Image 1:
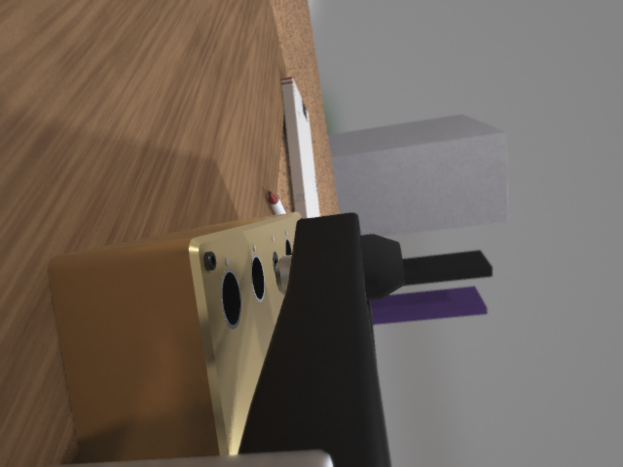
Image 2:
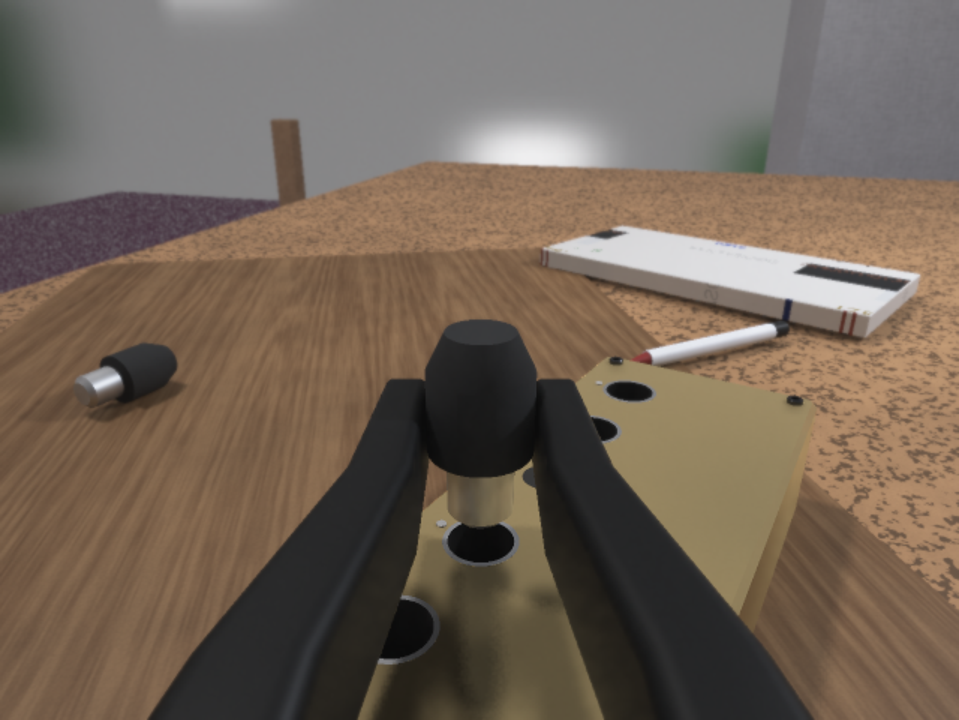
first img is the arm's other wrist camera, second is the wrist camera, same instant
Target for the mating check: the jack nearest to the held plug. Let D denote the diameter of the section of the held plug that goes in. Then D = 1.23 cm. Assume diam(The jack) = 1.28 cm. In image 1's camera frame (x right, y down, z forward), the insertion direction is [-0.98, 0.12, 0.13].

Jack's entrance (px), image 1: (258, 278)
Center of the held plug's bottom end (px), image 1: (278, 277)
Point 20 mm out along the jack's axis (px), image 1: (323, 270)
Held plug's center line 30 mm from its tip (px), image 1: (379, 266)
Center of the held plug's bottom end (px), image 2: (480, 514)
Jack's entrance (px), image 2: (480, 540)
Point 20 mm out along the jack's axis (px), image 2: (481, 449)
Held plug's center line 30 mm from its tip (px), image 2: (480, 366)
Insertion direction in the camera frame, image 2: [0.00, 0.92, 0.38]
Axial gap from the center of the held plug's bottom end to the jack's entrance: 7 mm
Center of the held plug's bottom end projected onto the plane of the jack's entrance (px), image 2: (480, 543)
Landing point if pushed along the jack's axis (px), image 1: (257, 279)
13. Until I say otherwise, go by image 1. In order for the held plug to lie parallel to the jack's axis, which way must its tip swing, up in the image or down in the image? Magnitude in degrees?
Down, 0.1°
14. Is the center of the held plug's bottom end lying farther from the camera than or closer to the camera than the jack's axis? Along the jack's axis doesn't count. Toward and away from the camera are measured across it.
Closer
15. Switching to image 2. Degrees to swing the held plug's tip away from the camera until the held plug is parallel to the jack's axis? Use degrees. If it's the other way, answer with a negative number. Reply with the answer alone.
0.0
